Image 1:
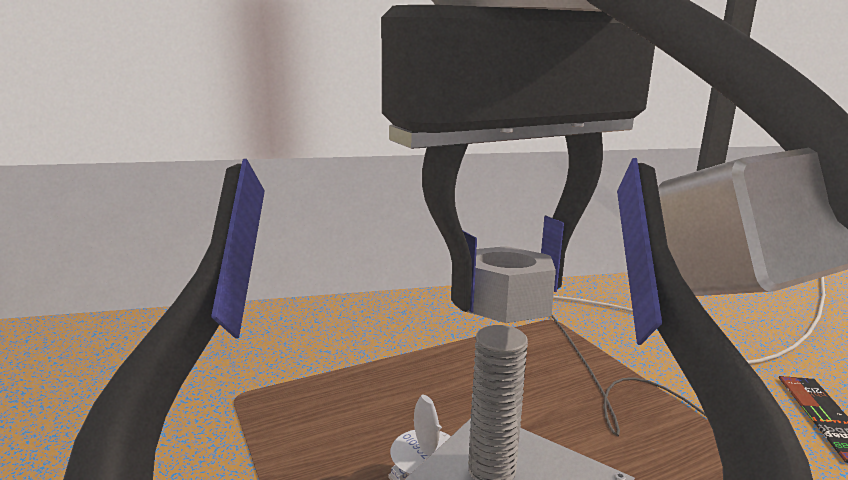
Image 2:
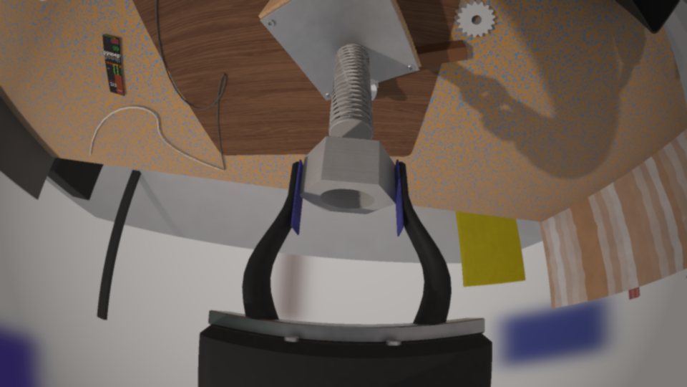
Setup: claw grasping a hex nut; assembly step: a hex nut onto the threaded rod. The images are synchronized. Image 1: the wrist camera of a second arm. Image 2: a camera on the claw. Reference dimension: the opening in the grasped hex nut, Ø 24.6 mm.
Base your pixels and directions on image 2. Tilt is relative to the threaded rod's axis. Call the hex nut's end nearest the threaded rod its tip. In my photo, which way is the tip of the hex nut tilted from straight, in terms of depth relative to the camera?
Toward the camera
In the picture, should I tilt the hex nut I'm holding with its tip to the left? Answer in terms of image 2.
Yes
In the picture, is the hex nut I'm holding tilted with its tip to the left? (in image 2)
No
